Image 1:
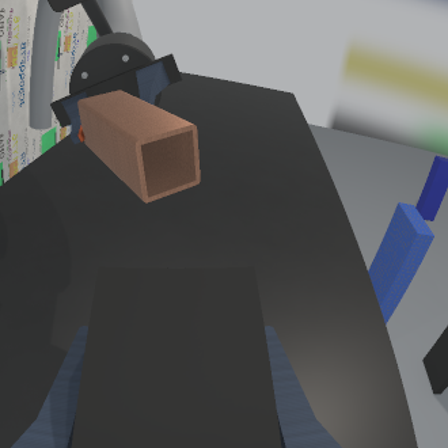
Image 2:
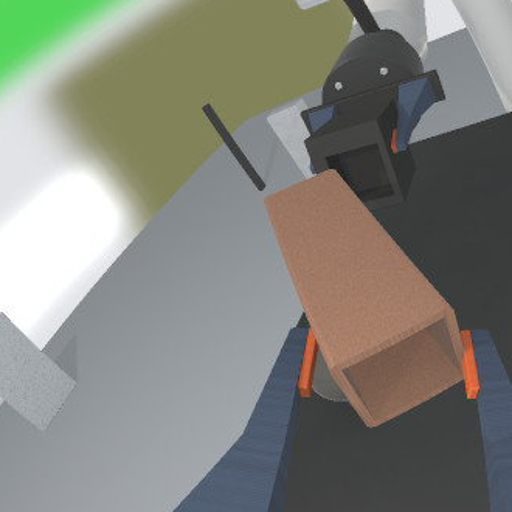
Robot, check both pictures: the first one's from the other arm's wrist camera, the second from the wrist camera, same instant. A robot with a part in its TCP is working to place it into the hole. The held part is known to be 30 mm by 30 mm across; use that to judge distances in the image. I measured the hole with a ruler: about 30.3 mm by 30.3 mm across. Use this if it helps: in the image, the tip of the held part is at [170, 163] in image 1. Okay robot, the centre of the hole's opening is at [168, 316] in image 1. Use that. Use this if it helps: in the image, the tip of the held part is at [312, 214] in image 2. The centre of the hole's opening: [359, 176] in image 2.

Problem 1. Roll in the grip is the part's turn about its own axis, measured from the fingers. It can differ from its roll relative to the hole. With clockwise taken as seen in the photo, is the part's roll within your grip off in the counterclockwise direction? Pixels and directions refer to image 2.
Yes
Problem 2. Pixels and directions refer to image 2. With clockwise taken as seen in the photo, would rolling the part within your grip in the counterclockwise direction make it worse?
Yes
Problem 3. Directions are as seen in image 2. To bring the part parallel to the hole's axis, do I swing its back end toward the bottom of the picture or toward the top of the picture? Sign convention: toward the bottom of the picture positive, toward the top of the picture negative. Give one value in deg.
-2
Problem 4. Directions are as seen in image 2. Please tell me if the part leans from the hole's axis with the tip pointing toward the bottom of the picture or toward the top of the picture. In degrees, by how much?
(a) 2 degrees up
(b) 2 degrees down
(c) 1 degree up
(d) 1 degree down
a
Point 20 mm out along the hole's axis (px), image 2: [350, 190]
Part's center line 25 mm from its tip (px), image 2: [330, 247]
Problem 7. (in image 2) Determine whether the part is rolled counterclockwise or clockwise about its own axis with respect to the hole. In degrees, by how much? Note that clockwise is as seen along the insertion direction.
2 degrees clockwise
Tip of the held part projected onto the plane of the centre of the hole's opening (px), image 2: [353, 158]
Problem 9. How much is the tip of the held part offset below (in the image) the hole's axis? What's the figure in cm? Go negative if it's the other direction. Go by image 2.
-1.01
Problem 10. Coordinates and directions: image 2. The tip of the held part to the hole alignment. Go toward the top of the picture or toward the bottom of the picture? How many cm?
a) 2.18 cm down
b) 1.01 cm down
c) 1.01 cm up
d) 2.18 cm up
b
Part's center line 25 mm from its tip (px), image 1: [145, 146]
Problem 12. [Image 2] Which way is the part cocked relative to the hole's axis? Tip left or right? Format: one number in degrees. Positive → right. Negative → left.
-33
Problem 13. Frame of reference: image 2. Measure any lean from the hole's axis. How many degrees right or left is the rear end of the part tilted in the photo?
33° right.
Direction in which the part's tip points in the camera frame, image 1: [0.50, 0.31, -0.81]
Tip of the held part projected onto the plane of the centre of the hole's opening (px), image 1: [167, 299]
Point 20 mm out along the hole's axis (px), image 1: [169, 268]
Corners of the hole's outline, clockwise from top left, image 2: [324, 157], [377, 142], [395, 194], [343, 207]
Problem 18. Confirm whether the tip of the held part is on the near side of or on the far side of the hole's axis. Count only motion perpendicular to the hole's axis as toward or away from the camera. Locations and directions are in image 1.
Near side
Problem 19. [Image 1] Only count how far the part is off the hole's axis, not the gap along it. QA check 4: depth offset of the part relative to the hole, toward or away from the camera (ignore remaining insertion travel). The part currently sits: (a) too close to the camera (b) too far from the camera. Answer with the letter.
a
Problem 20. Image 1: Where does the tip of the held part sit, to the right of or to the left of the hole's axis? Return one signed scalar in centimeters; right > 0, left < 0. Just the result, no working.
-0.06
